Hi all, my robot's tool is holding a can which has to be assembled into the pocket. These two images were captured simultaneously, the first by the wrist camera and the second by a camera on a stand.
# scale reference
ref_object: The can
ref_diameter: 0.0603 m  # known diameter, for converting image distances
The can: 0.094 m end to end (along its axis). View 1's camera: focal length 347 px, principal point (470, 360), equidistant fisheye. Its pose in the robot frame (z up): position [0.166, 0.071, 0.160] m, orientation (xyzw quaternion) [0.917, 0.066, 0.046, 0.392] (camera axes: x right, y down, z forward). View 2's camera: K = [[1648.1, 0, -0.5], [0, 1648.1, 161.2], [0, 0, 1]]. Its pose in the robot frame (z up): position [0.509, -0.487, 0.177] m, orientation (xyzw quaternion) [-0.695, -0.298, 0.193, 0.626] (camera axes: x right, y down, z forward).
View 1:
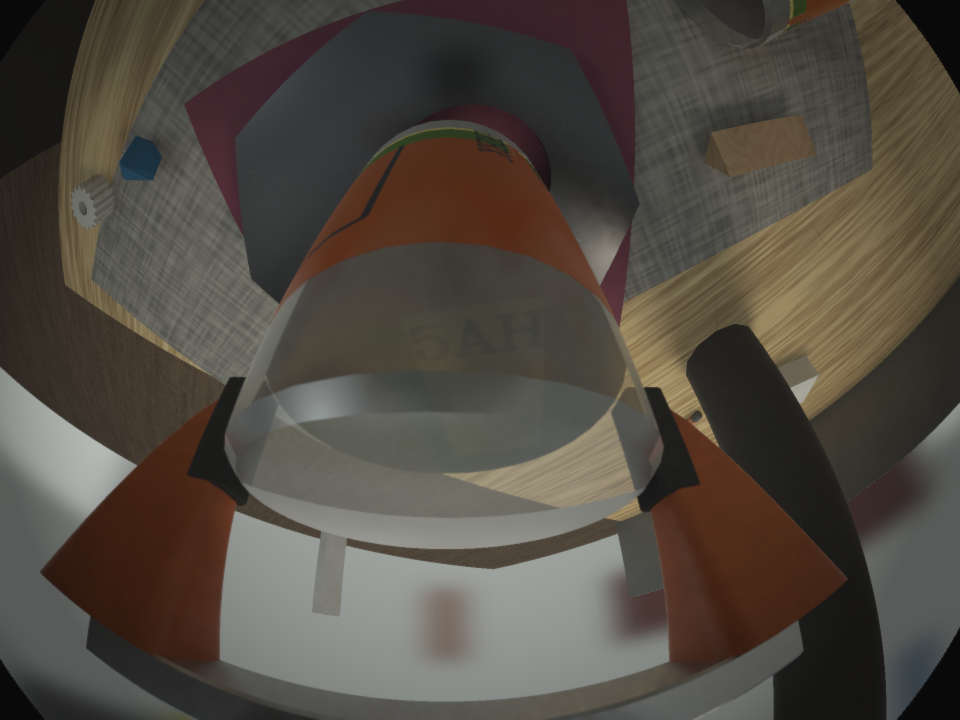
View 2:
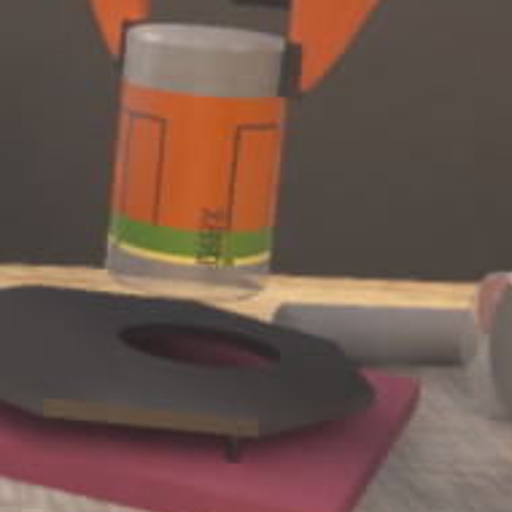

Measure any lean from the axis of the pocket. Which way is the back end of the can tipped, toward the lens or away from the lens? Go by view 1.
Away from the lens

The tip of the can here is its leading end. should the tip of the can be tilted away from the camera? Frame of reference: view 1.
yes

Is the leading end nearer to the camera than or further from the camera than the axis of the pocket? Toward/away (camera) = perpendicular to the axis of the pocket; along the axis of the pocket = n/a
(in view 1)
further

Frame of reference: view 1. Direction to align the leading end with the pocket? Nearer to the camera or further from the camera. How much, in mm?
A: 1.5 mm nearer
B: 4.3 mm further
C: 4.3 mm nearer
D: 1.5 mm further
A

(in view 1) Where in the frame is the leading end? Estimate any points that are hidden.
(449, 207)

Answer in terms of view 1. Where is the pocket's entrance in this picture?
(471, 182)

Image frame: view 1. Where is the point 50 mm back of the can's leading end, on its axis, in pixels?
(446, 305)

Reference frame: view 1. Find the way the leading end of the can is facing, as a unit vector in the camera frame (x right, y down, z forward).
[-0.03, -0.76, 0.65]

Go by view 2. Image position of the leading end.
(185, 280)

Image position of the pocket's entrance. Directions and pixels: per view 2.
(198, 344)

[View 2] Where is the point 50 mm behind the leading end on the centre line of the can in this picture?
(198, 151)

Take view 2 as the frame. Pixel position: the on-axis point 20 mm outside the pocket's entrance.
(205, 293)

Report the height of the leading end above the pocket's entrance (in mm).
23.5 mm

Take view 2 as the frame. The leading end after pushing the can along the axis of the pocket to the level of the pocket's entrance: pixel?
(177, 340)

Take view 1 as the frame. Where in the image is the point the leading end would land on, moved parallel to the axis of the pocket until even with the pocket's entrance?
(450, 186)
